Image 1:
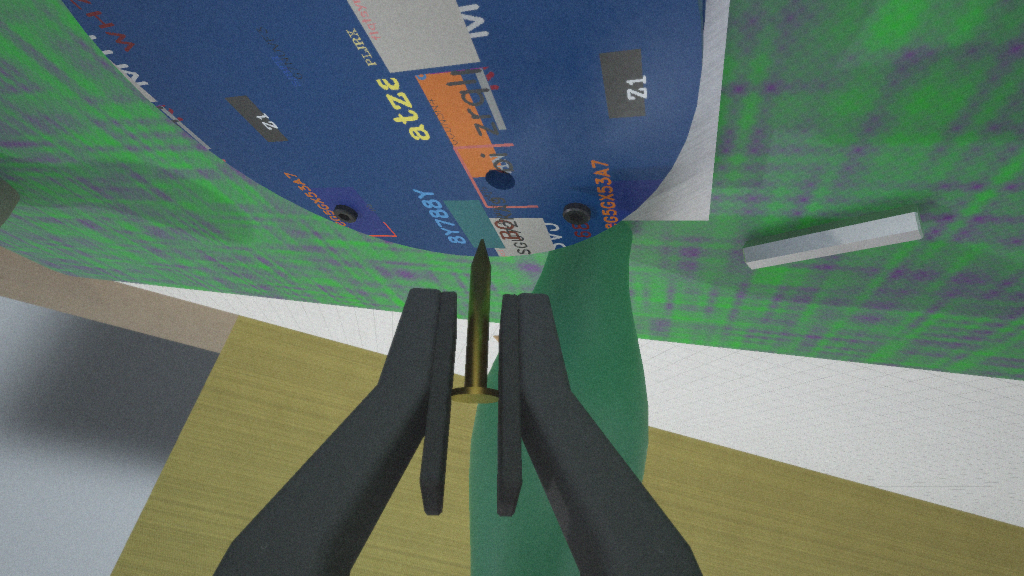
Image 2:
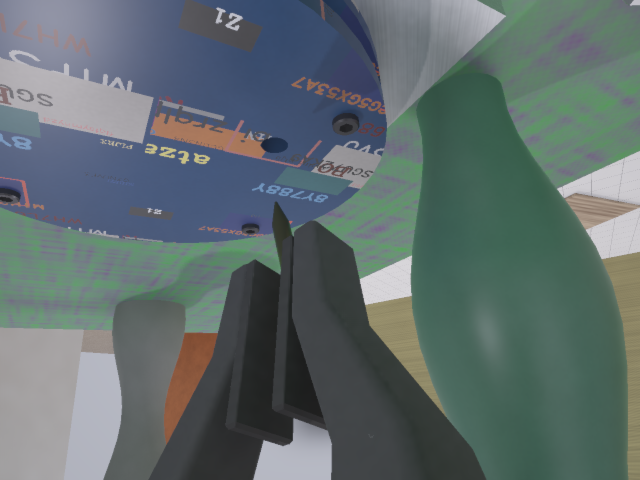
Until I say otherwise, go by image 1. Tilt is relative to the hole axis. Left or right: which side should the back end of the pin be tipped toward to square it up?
Left
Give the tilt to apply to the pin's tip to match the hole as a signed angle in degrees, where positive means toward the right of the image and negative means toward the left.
+11°
